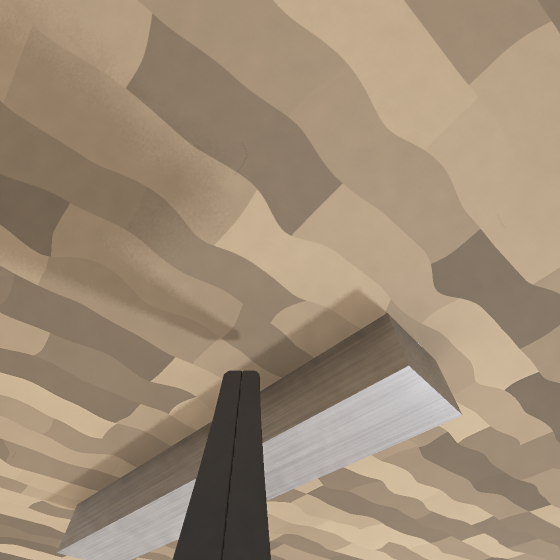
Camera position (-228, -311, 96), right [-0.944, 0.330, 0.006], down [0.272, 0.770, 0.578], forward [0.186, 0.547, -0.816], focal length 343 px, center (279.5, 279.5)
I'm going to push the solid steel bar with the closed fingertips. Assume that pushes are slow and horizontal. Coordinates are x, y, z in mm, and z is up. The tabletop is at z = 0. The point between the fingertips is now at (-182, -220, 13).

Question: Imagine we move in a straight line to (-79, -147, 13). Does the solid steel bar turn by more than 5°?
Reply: No.
